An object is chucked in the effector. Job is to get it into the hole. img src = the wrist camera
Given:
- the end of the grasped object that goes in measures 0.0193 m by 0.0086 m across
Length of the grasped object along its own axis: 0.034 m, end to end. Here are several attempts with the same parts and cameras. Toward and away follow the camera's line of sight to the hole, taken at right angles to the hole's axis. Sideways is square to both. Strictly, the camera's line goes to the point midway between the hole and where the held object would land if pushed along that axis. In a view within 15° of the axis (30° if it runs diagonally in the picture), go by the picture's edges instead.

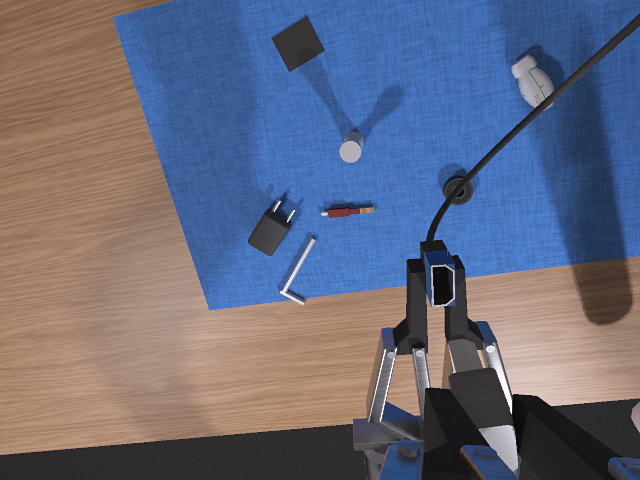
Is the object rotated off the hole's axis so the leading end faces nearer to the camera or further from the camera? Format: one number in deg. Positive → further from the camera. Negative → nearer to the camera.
-13
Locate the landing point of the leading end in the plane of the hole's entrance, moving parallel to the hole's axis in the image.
(434, 286)

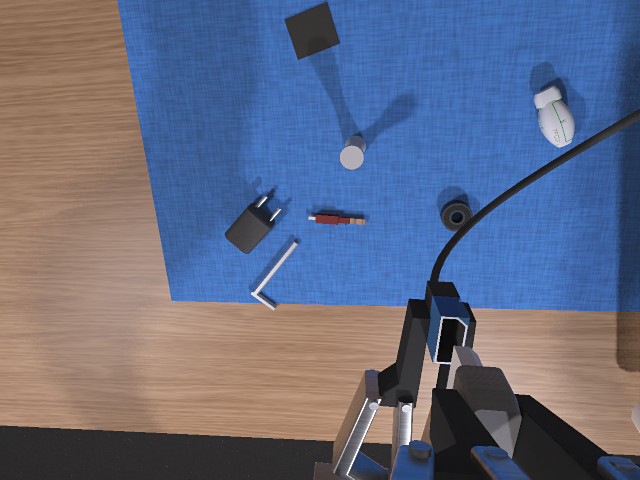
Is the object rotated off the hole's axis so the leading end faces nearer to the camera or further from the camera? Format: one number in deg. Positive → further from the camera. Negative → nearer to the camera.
0
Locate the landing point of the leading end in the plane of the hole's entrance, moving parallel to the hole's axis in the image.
(451, 341)

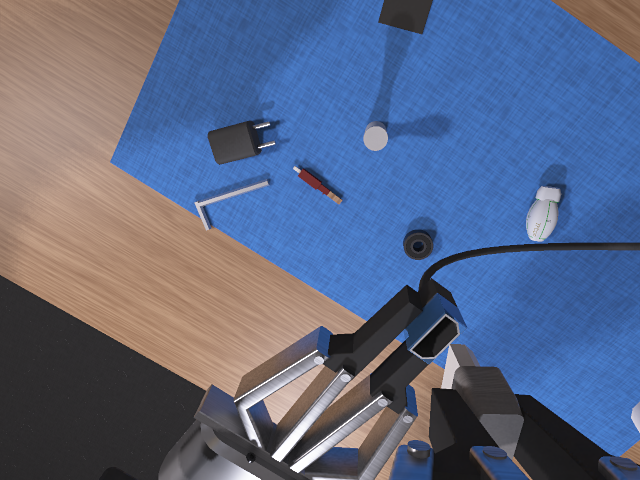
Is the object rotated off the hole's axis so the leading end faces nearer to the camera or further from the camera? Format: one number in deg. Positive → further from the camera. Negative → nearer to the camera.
-4
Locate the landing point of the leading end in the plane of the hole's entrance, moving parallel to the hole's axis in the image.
(446, 336)

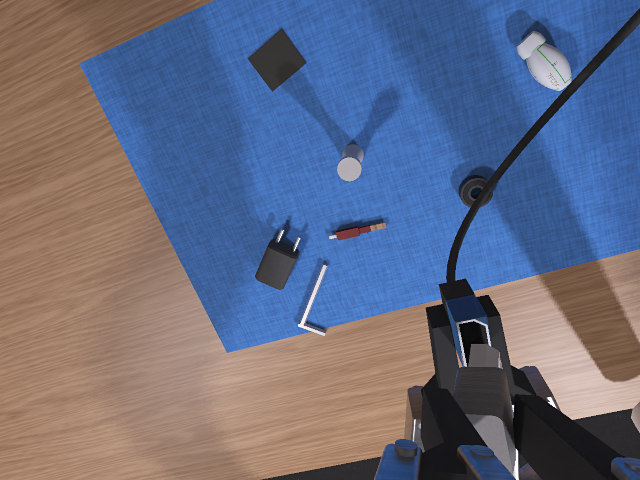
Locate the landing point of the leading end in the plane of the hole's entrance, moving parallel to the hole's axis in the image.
(481, 350)

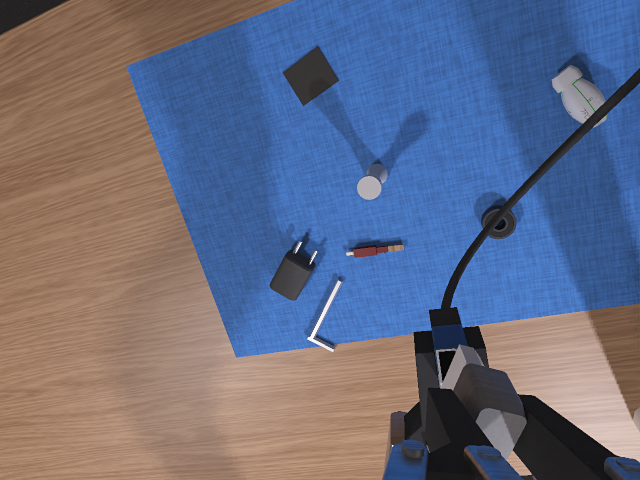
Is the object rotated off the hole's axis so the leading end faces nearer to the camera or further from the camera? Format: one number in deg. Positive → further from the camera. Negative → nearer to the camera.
-4
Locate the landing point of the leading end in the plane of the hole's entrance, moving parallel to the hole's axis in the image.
(460, 368)

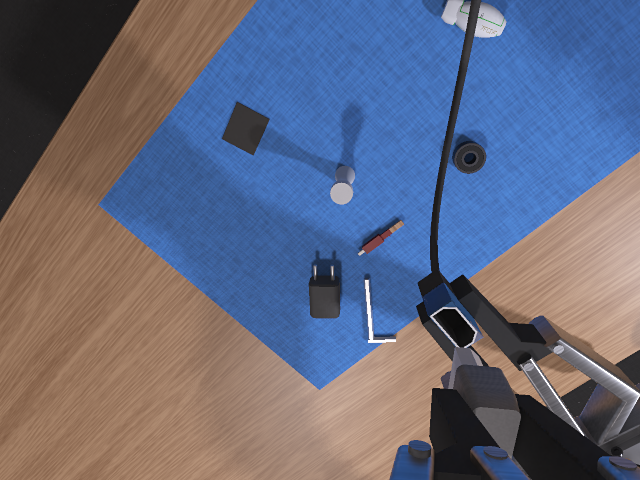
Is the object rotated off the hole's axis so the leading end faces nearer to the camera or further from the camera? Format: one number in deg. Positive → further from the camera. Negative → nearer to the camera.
2
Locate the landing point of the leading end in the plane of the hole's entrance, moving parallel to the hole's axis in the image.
(448, 332)

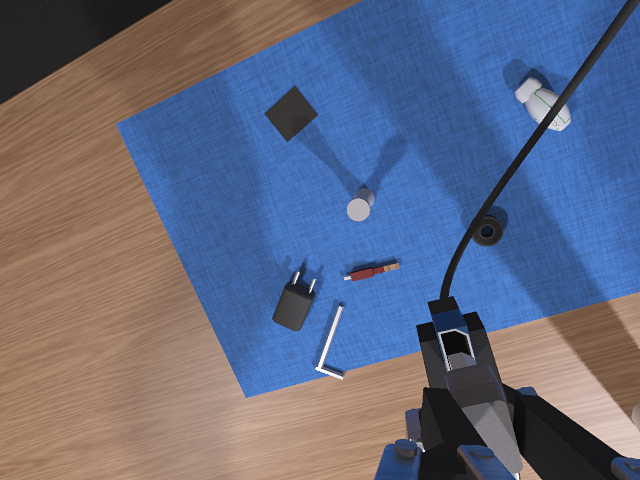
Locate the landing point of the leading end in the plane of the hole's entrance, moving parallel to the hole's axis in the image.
(460, 362)

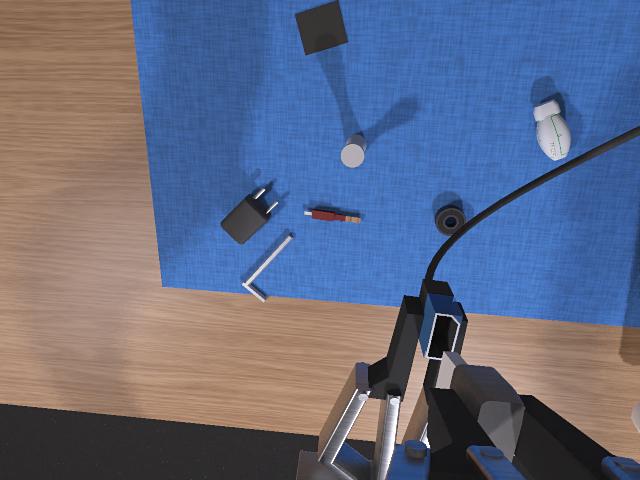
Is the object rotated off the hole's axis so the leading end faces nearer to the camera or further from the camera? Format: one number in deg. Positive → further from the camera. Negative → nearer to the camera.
4
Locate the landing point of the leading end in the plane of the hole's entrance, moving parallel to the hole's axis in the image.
(436, 339)
